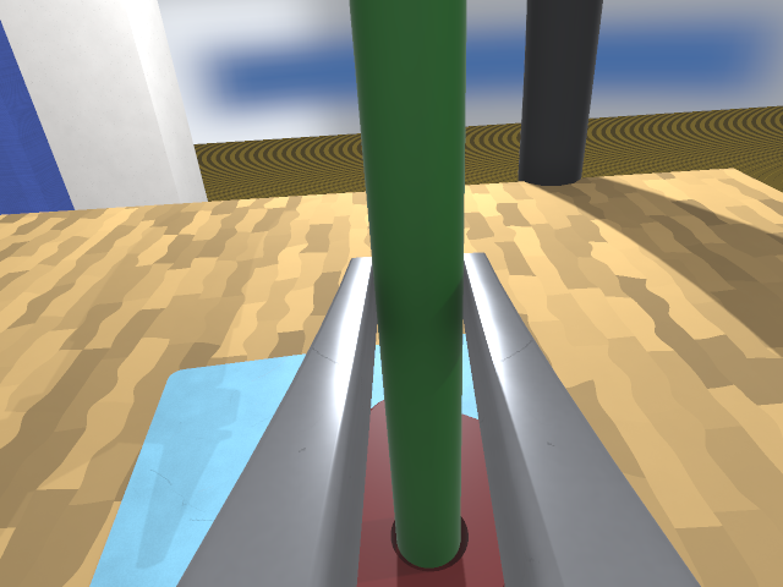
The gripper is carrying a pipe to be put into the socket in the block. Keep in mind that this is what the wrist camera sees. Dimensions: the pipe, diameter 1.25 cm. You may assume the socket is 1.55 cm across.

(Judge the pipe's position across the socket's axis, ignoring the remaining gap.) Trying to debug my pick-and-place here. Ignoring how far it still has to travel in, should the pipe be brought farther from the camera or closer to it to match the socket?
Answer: Farther
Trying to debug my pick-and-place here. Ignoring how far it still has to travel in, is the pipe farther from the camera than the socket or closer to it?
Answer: Closer
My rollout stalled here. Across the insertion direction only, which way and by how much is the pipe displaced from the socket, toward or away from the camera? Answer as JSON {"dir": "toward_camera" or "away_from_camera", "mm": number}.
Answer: {"dir": "toward_camera", "mm": 1.4}
